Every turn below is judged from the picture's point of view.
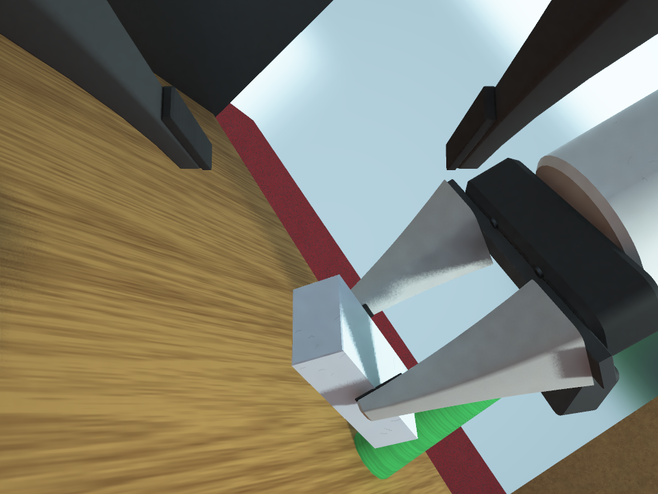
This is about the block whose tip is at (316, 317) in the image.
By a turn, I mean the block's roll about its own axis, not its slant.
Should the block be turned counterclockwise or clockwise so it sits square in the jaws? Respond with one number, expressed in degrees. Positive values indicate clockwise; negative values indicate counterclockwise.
-17
